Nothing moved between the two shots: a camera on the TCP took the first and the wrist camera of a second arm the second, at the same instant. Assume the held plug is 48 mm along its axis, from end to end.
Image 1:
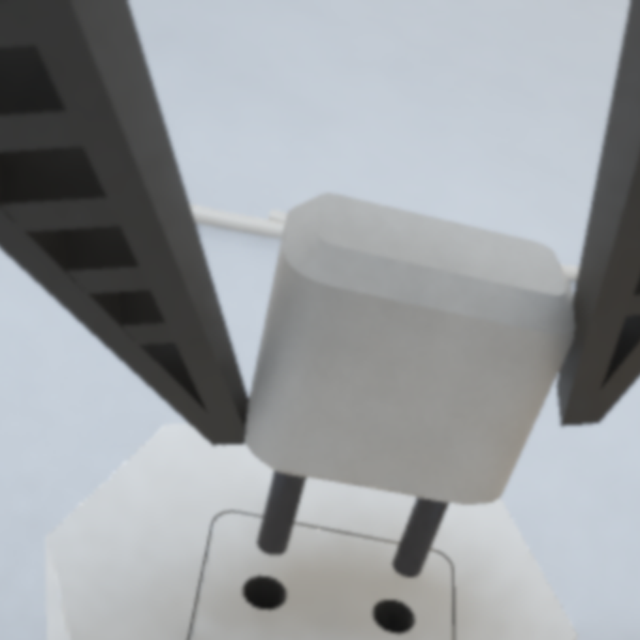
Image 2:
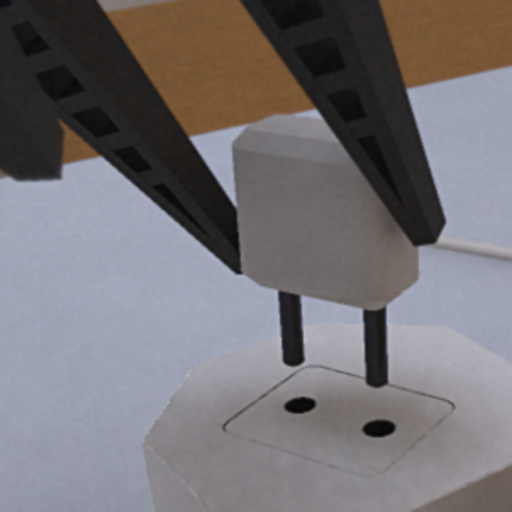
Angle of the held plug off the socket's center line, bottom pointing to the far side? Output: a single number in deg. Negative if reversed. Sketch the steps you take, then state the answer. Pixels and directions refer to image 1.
If it were straight, the held plug would be seen about 44° from end-on
It's seen about 46° from end-on
Its upper end leans 46 - 44 = 2° to the far side, so its bottom points to the near side
=> -2
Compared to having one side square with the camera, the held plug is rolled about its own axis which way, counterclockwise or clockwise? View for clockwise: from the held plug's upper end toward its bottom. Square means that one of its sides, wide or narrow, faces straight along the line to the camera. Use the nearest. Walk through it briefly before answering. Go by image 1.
Across its bottom, its midline runs from (256, 544) to (420, 571)
Square to the camera, that would run from (259, 531) to (419, 584)
So it's rolled about 13° counterclockwise
=> Counterclockwise
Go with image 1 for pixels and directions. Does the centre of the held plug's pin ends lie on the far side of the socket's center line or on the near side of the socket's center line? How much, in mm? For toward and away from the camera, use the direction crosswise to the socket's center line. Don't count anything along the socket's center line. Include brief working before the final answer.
Image 1: bottom at (339, 558), socket at (329, 604)
Image 2: bottom at (334, 373), socket at (338, 416)
Let g be the gap along the axis, d the offset away from image 1's camera, and s the offset to the right in image 1
s ≈ -0.7 mm
In image 1 it looks 6.5 mm out along the axis: 0.65 g + 0.76 d = 6.5
In image 2 it looks 0.1 mm across the axis (right is positive): 0.74 d + 0.67 s = 0.1
Solving: g = 9.1 mm, d = 0.8 mm
=> Far side, 0.8 mm
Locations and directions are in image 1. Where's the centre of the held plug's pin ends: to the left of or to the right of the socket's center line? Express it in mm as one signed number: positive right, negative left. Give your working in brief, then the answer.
Bottom at (339, 558), socket at (329, 604)
Gap along the axis ≈ 9.2 mm
Pushed straight in, it lands at (326, 599)
Its miss has a component of 4.5 px left
Scale that way ≈ 6.94 px/mm
Offset = 4.5 / 6.94 = 0.6 mm
=> -0.6
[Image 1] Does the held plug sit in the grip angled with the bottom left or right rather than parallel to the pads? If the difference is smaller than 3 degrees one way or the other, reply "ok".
Left
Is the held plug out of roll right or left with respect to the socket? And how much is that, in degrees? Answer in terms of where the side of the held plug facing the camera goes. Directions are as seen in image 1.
Right, 3 degrees
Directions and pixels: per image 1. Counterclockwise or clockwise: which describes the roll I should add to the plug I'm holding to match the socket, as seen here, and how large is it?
Clockwise, 3°.
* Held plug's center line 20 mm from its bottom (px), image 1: (375, 446)
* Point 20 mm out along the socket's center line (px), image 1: (360, 508)
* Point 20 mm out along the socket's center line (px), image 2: (329, 325)
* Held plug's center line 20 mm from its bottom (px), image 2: (329, 277)
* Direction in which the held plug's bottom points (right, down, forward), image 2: [0.03, 0.90, 0.43]
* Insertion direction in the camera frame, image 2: [0.07, 0.89, 0.45]
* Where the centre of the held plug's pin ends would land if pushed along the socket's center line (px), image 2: (338, 414)
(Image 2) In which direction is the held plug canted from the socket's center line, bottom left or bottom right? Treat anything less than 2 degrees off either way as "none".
Left
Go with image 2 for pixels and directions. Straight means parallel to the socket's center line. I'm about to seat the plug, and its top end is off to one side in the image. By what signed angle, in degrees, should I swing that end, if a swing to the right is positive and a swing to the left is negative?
-3°
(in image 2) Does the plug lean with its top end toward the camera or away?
away
